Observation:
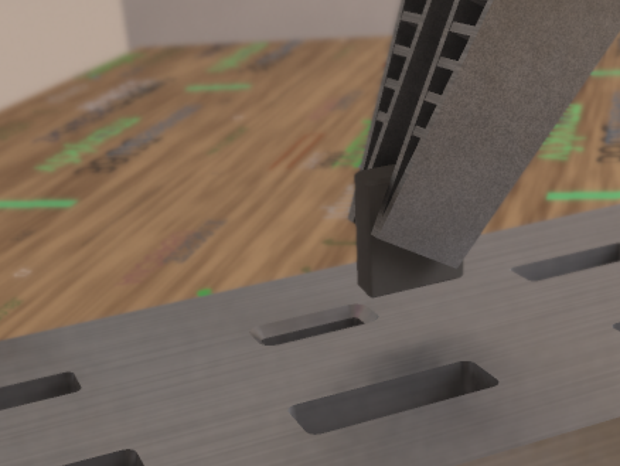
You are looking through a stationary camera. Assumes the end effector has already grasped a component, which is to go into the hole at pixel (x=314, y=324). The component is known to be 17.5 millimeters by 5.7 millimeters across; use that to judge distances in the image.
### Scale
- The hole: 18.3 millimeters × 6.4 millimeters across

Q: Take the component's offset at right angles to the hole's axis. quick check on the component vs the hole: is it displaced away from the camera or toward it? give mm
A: toward the camera, 4.0 mm

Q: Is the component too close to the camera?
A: Yes.

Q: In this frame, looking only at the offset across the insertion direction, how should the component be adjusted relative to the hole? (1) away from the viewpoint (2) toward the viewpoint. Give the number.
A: 1

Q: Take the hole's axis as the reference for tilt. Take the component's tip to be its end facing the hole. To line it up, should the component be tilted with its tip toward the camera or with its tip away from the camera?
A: Tilt it 7.3° with its tip toward the camera.

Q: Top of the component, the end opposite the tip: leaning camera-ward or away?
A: Camera-ward

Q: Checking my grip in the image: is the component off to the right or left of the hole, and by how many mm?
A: Right, 17.1 mm

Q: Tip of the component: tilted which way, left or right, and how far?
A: 3.1° to the left

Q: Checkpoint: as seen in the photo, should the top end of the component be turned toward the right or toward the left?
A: left

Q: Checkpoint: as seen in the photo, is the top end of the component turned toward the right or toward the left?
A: right
